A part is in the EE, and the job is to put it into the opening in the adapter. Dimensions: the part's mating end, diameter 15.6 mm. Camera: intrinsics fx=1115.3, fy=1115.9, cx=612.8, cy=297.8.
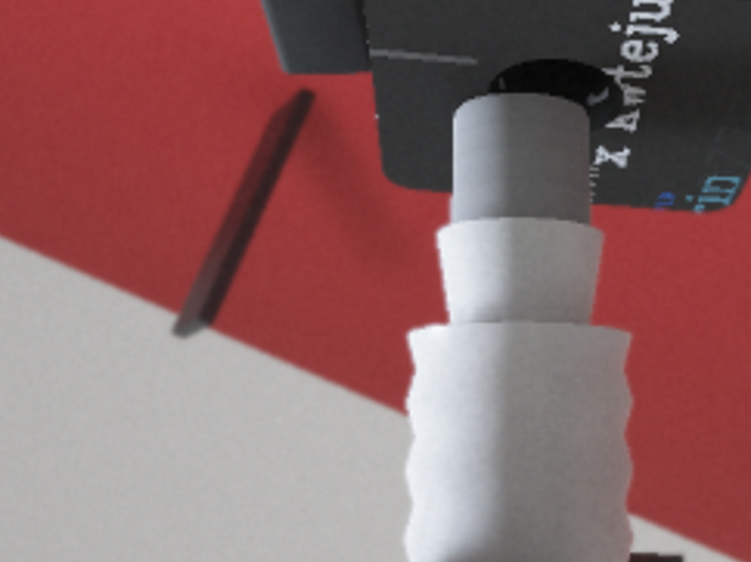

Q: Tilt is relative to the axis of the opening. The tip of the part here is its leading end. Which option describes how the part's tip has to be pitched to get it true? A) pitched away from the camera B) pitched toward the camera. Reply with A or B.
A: A

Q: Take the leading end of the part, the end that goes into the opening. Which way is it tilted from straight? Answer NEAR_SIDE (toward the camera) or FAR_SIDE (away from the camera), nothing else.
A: NEAR_SIDE

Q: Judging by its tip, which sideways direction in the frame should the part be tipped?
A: Right

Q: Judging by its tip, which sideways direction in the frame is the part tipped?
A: Left

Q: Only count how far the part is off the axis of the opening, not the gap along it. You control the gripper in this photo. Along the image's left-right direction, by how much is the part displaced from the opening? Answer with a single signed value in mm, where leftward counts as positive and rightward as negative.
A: +3.8 mm
